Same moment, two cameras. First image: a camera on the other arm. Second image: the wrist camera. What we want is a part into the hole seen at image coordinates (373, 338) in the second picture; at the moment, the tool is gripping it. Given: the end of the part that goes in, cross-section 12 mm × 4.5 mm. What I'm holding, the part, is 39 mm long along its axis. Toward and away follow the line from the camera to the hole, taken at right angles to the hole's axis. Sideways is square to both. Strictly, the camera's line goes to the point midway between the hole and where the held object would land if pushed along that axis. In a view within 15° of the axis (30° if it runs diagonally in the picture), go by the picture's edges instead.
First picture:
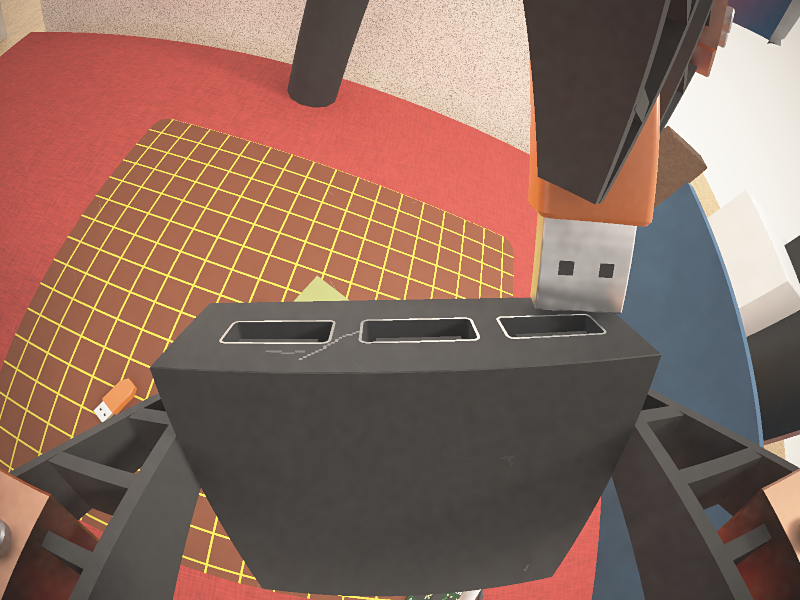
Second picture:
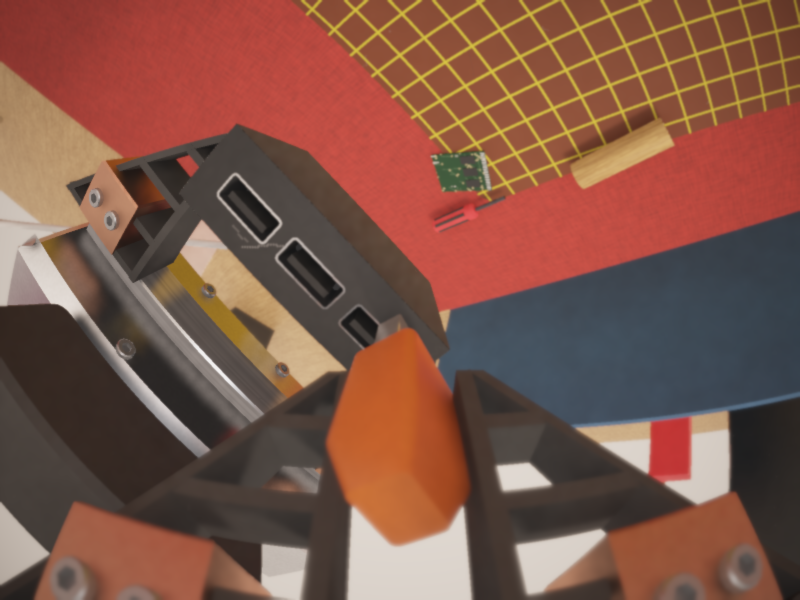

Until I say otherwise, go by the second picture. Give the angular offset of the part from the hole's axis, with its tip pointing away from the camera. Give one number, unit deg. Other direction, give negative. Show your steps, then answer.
If it were straight, the part would be seen about 23° from end-on
It's seen about 23° from end-on
Its tail end leans 23 - 23 = 0°
=> 0

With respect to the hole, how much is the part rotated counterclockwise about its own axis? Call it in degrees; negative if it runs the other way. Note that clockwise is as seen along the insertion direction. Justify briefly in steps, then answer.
Across its tip, its midline runs from (394, 352) to (416, 341)
Matched to the hole, that would run from (396, 354) to (415, 339)
So it's rolled about 13° clockwise
=> -13

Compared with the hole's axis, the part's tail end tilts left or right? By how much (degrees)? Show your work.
Tip at (405, 346)
30 mm back along its center line: (402, 452)
If it were straight, that would be at (407, 455)
The difference has a component of 6.0 px left
At about 9.29 px/mm, that's 6.0 / 9.29 = 0.6 mm
Its tail end leans asin(0.6 / 30) = 1° that way, so its tip points right
=> 1 degree left

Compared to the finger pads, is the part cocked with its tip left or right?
Right

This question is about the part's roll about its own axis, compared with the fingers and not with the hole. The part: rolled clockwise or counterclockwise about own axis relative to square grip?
Counterclockwise

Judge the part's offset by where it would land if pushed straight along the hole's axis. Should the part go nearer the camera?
Yes

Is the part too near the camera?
No
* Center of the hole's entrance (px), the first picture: (552, 325)
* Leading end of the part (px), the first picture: (575, 305)
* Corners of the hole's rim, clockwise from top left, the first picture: (497, 318), (587, 315), (605, 333), (509, 338)
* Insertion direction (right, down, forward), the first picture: [0.00, 0.92, 0.39]
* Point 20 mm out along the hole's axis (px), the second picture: (362, 395)
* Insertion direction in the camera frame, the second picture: [0.01, -0.28, 0.96]
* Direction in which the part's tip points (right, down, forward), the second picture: [0.03, -0.27, 0.96]
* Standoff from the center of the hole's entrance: 1.0 mm
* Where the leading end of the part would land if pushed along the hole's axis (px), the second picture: (405, 344)
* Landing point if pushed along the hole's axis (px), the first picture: (574, 312)
